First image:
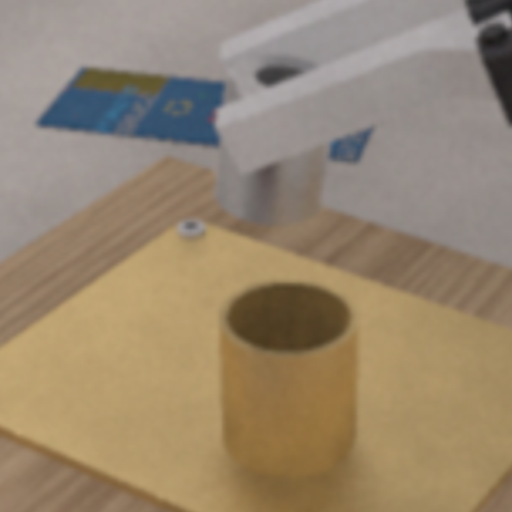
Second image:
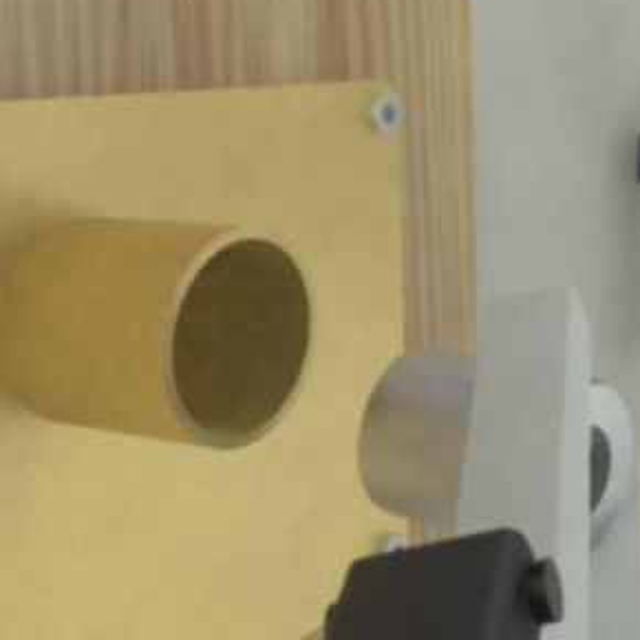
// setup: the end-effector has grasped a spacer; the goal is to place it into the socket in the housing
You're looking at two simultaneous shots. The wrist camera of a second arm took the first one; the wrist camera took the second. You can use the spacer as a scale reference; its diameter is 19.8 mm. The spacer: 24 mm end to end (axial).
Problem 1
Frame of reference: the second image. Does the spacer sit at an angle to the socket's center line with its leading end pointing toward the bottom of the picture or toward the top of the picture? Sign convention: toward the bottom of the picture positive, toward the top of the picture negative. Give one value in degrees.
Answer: -5

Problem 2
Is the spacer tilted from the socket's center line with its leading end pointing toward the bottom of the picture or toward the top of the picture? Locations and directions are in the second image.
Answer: up

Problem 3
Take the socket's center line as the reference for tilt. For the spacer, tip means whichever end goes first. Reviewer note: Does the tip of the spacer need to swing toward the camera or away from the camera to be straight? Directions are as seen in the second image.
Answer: The tip needs to swing 5° toward the camera.

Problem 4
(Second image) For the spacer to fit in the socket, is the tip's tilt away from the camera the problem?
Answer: Yes

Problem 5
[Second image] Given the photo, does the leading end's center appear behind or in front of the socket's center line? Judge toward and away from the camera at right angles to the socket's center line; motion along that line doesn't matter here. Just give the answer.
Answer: behind

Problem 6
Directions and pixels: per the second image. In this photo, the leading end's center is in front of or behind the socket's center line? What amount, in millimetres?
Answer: behind, 15.5 mm
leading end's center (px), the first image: [268, 197]
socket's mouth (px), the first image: [289, 316]
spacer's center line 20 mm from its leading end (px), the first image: [280, 99]
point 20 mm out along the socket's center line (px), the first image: [288, 219]
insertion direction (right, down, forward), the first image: [-0.02, 0.85, 0.53]
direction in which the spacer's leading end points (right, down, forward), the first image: [-0.13, 0.84, 0.52]
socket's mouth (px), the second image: [245, 336]
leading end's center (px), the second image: [417, 428]
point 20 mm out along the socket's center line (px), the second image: [384, 351]
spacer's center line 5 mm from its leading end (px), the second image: [449, 436]
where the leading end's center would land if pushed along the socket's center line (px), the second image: [319, 414]
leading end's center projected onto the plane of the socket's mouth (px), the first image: [269, 265]
